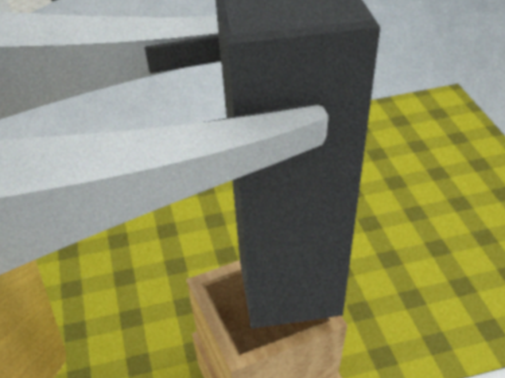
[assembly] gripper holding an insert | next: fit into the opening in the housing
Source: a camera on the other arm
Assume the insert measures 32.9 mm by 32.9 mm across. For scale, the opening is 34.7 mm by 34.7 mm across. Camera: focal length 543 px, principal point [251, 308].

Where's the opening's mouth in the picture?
[263, 301]
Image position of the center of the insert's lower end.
[289, 289]
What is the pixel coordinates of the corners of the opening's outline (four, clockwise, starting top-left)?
[204, 284], [285, 255], [326, 319], [239, 353]
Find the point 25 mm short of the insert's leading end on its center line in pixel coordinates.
[289, 241]
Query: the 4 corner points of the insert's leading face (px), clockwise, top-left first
[243, 266], [320, 255], [338, 315], [254, 327]
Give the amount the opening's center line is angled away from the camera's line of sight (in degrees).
37
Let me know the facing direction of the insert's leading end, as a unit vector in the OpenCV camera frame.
[0.05, 0.63, 0.77]
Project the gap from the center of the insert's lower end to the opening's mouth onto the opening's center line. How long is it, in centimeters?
0.3 cm
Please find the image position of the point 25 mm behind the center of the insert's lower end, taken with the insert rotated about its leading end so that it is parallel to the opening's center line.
[290, 243]
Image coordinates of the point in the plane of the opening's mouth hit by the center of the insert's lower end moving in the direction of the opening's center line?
[288, 295]
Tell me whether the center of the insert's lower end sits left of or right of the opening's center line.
Right
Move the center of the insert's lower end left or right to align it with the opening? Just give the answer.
Left
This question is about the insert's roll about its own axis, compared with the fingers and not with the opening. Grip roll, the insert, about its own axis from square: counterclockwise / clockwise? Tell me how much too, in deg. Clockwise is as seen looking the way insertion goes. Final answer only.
6 degrees clockwise
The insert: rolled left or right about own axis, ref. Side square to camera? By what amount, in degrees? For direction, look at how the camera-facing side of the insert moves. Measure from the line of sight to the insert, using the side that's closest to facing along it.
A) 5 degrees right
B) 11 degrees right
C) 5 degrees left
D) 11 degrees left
B
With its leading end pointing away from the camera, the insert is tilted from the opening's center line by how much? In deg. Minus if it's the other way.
-3
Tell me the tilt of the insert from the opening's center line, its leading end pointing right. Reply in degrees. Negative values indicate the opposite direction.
+1
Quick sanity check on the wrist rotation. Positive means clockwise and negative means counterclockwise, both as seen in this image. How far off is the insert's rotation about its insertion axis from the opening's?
16°
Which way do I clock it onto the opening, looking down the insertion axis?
Counterclockwise
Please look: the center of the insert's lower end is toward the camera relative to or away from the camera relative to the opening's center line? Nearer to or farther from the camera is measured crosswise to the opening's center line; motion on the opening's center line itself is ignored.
Away
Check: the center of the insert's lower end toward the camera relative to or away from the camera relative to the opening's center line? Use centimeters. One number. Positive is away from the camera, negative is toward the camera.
+0.3
